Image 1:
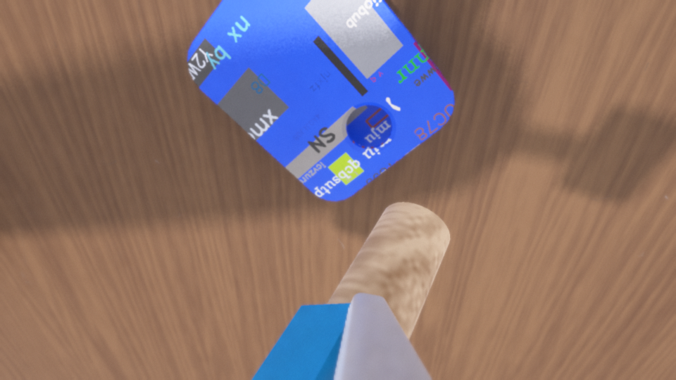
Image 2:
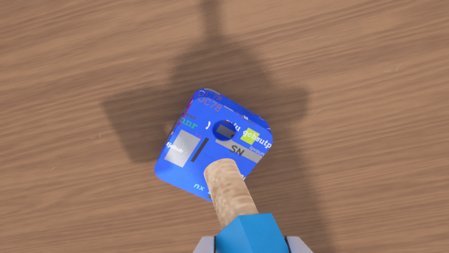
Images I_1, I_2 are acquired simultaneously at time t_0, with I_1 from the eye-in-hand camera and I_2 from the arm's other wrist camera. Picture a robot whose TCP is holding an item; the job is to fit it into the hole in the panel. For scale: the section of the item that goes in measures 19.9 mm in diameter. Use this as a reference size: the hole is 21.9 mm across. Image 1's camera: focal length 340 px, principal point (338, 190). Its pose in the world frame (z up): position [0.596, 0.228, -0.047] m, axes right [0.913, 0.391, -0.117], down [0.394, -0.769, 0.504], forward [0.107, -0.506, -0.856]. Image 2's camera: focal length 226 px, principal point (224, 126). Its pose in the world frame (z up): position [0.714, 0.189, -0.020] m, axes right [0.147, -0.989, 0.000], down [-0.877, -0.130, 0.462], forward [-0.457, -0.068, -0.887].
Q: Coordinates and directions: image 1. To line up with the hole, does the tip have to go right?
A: No
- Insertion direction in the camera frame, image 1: [0.12, -0.50, 0.86]
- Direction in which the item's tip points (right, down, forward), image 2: [-0.33, -0.69, 0.64]

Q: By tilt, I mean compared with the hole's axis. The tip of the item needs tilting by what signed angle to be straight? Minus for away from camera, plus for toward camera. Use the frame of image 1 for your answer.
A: -13°

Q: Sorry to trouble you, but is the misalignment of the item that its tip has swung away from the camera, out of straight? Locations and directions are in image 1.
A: No
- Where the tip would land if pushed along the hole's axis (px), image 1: (402, 134)
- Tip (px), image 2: (219, 169)
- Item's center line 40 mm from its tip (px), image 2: (246, 237)

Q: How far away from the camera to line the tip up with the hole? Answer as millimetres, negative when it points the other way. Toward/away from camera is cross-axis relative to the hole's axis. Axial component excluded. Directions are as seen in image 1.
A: -3.0

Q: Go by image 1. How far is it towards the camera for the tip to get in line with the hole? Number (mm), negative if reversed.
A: +3.0
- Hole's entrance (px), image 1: (368, 129)
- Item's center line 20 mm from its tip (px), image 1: (385, 284)
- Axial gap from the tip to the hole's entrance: 73.9 mm
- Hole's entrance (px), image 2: (224, 132)
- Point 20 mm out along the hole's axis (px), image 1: (366, 145)
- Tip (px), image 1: (414, 228)

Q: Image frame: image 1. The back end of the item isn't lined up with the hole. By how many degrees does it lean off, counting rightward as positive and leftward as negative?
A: -24°

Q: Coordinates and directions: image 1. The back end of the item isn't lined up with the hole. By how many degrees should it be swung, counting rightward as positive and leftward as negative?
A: +24°
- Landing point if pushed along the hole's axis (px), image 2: (221, 116)
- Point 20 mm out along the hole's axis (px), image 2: (224, 143)

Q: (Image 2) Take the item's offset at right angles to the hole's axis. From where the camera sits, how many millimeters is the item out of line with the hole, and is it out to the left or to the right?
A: 2.6 mm, to the left

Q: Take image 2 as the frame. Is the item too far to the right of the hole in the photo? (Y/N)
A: N

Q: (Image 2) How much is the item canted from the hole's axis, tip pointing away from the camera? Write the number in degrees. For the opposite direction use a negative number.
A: -19
